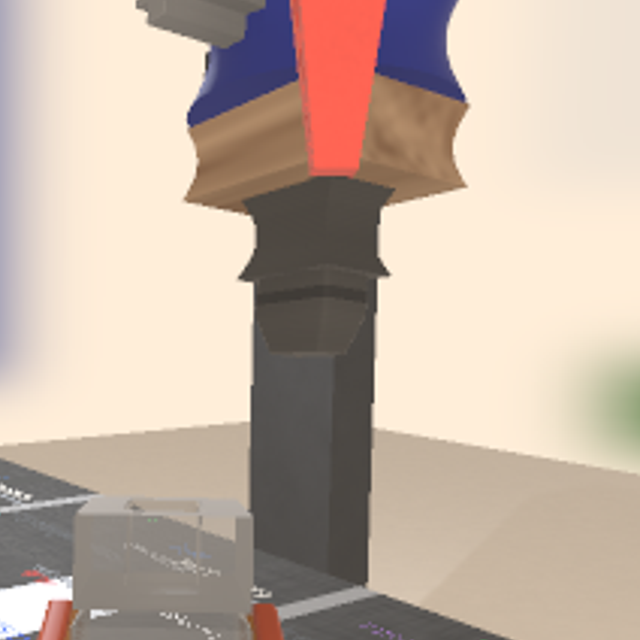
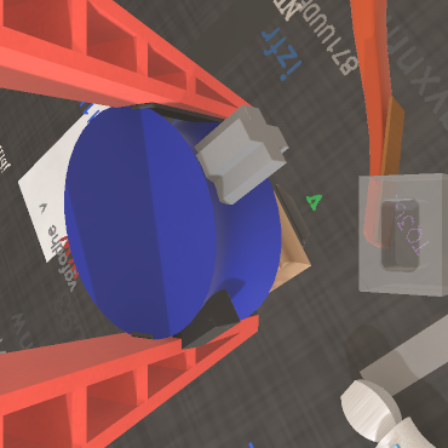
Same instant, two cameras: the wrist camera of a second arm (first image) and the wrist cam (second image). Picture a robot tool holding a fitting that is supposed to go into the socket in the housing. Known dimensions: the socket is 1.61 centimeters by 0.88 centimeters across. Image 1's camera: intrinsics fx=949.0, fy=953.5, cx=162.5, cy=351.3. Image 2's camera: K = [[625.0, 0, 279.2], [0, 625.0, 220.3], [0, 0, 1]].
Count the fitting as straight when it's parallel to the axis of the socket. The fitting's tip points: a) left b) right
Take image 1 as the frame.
a

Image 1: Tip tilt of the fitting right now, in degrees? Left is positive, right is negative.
+2°

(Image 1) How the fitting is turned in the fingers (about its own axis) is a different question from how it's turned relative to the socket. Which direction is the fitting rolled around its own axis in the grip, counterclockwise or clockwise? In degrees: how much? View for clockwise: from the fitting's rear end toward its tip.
Counterclockwise, 31 degrees

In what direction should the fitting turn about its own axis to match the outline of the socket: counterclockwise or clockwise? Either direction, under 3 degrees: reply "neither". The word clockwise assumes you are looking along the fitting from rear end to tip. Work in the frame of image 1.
Clockwise

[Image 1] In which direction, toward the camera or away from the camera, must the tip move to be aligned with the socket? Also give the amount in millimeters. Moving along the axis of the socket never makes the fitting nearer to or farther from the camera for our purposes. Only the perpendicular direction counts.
Away, 2.0 mm
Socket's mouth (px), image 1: [164, 505]
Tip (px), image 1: [306, 354]
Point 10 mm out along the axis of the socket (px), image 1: [166, 423]
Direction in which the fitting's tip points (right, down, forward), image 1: [-0.07, 0.99, -0.08]
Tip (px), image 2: [292, 219]
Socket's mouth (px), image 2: [398, 234]
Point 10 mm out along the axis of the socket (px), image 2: [382, 235]
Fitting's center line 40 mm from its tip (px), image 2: [159, 220]
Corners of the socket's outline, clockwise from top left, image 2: [380, 199], [417, 198], [417, 270], [380, 269]
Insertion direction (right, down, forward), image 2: [0.52, 0.00, 0.86]
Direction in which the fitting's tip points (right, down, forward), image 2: [0.55, 0.00, 0.83]
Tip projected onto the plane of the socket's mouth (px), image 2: [332, 220]
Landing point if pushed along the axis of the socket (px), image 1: [304, 510]

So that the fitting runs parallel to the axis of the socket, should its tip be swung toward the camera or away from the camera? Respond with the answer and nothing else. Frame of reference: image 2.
Away

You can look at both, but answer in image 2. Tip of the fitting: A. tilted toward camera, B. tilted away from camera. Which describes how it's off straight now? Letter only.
A
